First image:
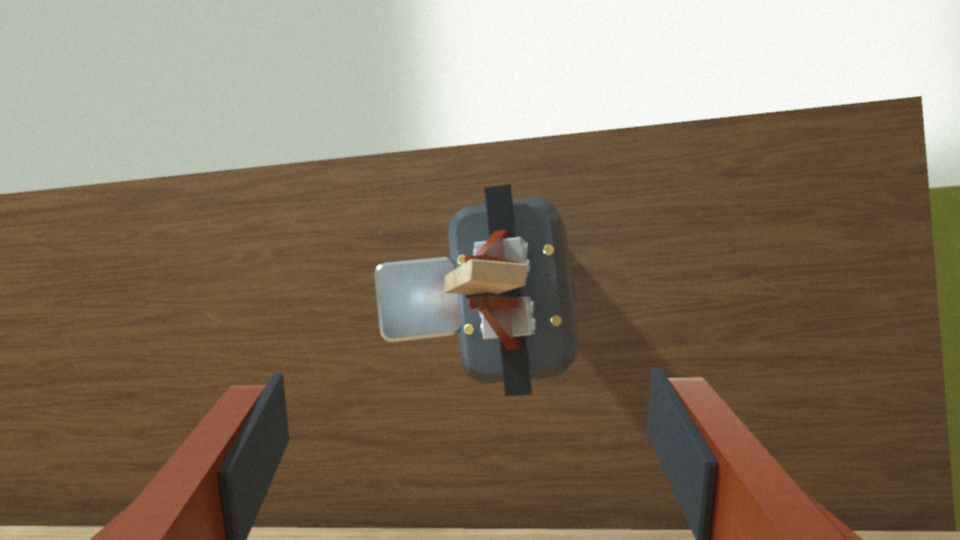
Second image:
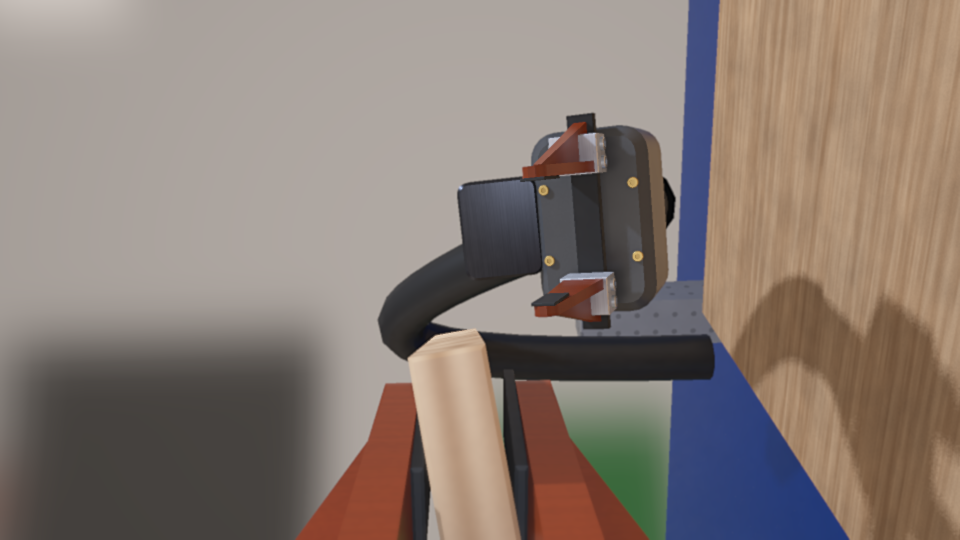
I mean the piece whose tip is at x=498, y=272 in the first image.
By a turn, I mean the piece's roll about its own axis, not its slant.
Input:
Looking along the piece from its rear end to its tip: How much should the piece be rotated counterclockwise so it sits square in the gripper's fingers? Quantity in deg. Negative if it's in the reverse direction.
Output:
-10
